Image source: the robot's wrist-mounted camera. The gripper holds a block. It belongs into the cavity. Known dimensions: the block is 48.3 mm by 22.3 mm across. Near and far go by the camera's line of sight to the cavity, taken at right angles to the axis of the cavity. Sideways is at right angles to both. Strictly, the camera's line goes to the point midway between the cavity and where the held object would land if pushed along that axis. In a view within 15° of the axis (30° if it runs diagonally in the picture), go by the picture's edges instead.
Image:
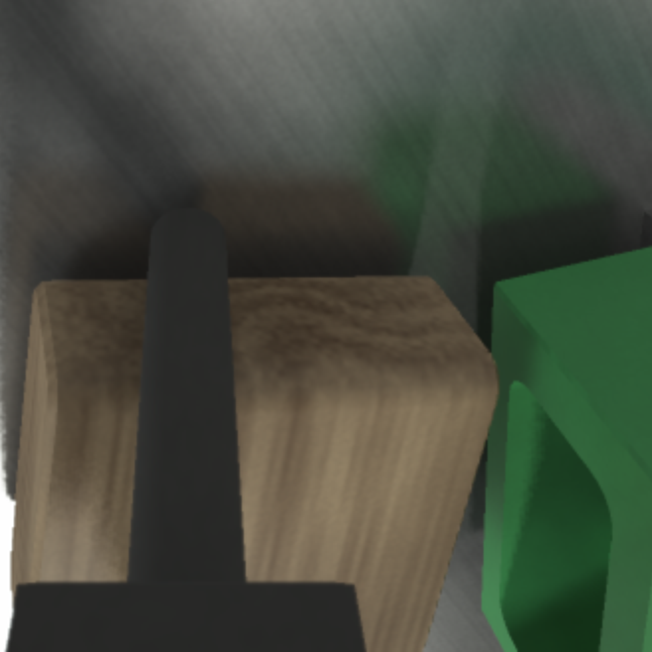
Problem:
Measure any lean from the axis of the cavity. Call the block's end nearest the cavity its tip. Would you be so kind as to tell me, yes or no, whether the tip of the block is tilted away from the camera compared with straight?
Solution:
Yes

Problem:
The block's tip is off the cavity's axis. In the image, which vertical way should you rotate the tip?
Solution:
Up

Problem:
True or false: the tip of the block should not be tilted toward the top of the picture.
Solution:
False

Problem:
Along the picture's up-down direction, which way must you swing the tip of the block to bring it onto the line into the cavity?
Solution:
Upward

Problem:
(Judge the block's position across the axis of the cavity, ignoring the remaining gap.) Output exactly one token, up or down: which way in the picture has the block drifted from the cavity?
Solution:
up
